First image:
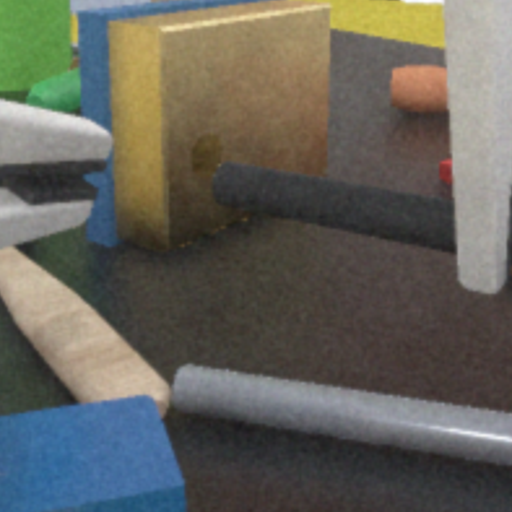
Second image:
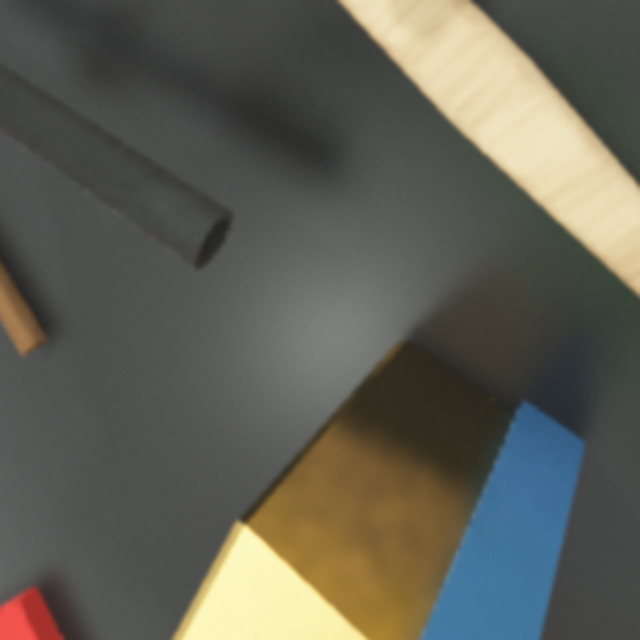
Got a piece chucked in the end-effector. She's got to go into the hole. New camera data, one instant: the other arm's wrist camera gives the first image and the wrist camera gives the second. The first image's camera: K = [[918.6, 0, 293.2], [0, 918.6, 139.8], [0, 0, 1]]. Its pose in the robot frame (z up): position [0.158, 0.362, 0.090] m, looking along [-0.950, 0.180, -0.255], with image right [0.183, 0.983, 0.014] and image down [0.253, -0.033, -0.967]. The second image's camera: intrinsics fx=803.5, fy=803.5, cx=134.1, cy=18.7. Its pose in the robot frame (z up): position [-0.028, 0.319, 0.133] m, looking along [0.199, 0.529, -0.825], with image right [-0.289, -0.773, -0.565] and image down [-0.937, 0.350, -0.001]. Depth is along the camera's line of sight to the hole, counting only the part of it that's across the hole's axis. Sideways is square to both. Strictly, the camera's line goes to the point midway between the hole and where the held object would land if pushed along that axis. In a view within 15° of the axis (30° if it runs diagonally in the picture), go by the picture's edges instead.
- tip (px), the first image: [226, 183]
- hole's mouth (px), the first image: [206, 155]
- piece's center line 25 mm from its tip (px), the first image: [319, 201]
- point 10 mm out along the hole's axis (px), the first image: [236, 162]
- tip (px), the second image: [214, 240]
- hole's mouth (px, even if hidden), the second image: [306, 473]
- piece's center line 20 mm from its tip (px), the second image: [112, 171]
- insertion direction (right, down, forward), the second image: [0.74, 0.44, -0.51]
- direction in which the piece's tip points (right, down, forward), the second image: [0.77, 0.42, -0.49]
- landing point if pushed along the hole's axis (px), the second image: [369, 354]
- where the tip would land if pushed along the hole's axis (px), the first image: [143, 163]
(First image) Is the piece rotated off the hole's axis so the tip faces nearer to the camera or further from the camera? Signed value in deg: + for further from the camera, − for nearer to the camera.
-1
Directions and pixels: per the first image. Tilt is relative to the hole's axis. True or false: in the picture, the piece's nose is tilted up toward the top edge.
False
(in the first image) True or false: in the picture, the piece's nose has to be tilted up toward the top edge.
True
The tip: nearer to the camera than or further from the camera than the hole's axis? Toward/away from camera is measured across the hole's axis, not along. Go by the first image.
nearer
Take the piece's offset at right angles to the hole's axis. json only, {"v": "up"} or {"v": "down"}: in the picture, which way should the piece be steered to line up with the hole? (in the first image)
{"v": "up"}
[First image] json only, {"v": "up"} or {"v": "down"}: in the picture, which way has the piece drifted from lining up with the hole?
{"v": "down"}
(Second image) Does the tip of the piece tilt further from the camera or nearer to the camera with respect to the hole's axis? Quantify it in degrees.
1° further
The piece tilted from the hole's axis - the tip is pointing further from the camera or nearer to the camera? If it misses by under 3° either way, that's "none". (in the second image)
none
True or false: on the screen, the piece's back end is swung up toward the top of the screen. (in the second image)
False
